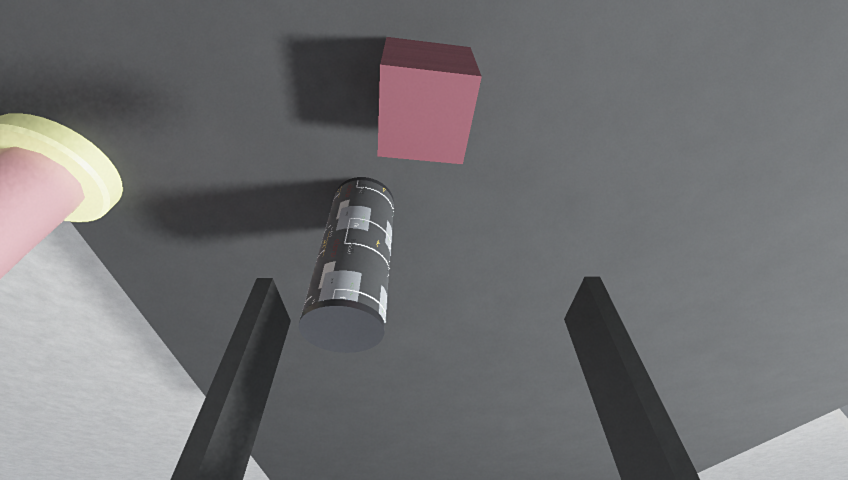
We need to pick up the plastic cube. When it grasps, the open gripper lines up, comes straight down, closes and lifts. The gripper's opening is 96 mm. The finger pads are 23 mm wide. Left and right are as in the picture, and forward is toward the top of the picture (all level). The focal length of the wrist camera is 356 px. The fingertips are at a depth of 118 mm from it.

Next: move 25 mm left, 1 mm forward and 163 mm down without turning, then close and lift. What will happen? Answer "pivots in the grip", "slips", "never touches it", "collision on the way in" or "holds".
collision on the way in

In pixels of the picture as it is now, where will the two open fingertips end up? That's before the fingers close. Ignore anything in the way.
(311, 99) and (456, 100)

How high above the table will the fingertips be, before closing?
23 mm

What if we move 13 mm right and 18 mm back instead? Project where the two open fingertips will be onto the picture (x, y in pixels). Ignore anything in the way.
(332, 329) and (595, 328)

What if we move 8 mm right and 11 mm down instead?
(313, 273) and (584, 272)

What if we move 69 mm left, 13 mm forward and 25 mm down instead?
(95, 222) and (368, 222)

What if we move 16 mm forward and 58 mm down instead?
(310, 163) and (539, 164)

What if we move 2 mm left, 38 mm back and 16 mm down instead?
(311, 324) and (532, 323)

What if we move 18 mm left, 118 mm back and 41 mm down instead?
(322, 361) and (472, 360)

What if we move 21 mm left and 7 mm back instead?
(226, 313) and (507, 311)
